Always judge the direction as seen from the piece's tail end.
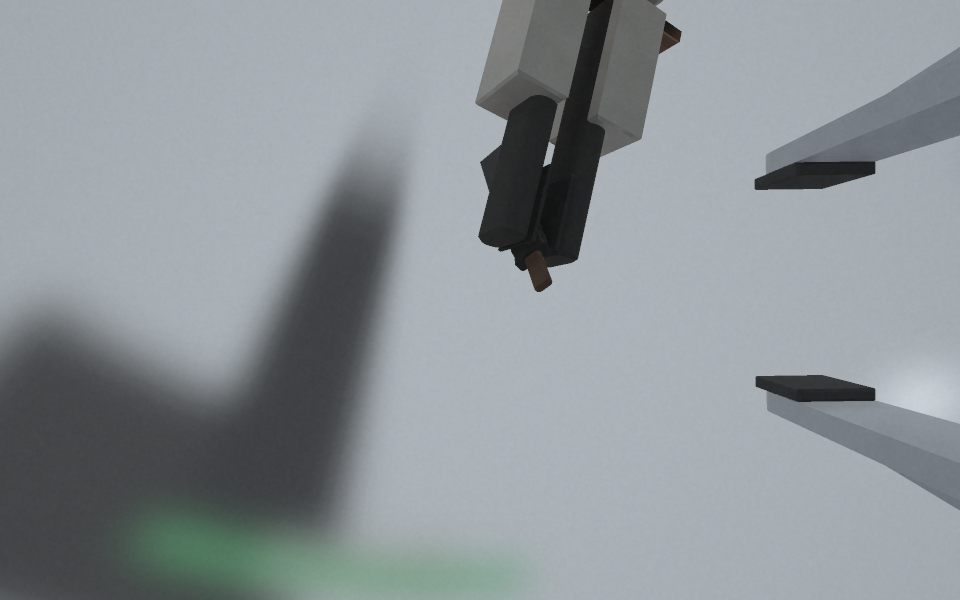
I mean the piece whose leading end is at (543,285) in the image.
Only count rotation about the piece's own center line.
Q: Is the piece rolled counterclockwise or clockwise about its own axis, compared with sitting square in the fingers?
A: counterclockwise
